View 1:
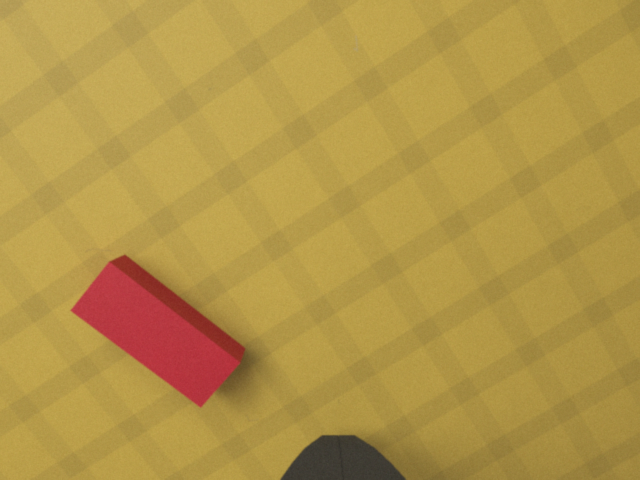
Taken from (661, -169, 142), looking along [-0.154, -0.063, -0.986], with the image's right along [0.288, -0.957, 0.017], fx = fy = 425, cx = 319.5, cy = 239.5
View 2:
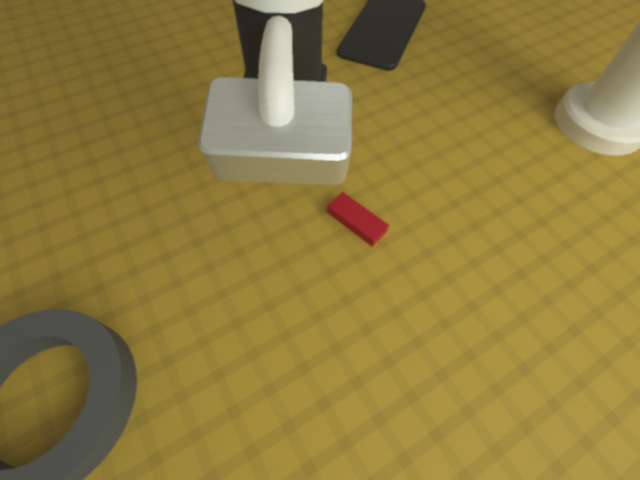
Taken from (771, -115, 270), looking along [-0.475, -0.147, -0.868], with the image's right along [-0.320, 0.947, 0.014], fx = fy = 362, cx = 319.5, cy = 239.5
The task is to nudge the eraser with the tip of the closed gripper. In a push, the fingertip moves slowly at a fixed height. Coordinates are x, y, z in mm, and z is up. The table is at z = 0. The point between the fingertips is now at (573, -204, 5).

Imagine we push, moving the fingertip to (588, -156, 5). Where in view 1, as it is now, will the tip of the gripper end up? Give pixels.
(216, 363)

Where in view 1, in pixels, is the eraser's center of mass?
(162, 330)

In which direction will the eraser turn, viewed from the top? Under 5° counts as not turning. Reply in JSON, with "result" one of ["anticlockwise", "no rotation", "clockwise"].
{"result": "no rotation"}
